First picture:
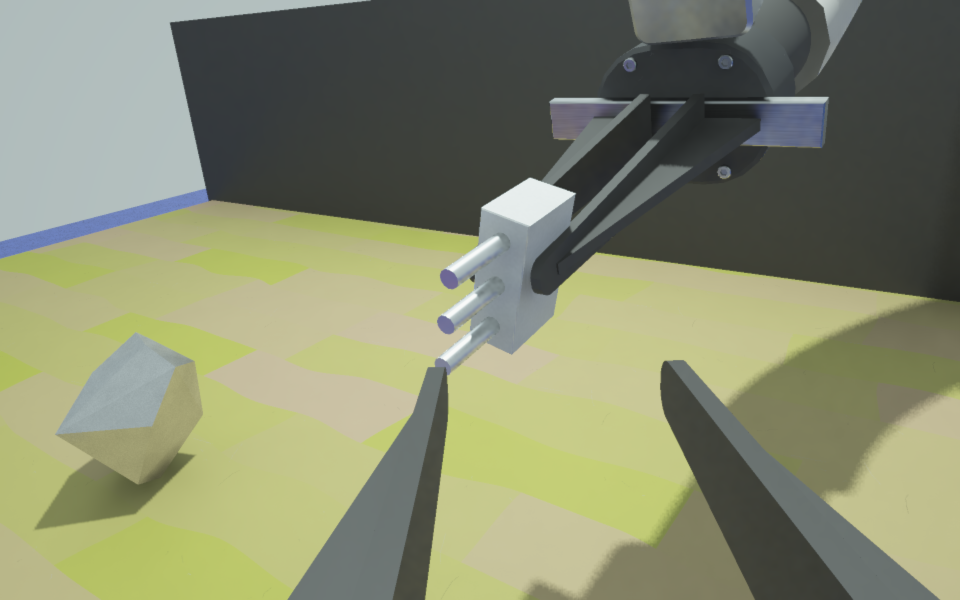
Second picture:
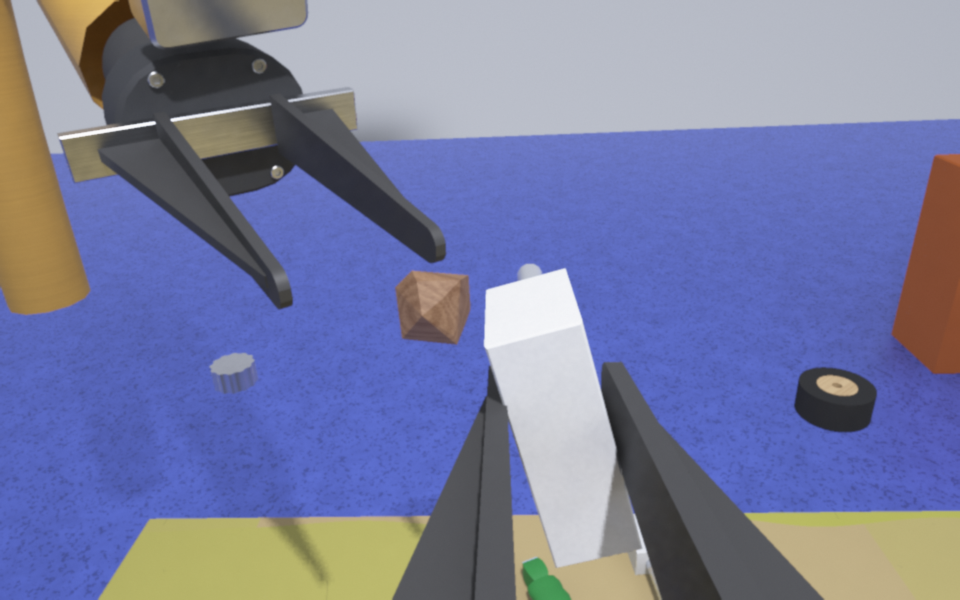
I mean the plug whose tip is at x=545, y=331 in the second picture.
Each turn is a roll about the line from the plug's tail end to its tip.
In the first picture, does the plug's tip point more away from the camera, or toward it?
toward
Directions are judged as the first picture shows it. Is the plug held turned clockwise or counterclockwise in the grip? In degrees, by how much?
clockwise, 14 deg
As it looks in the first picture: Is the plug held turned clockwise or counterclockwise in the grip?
clockwise
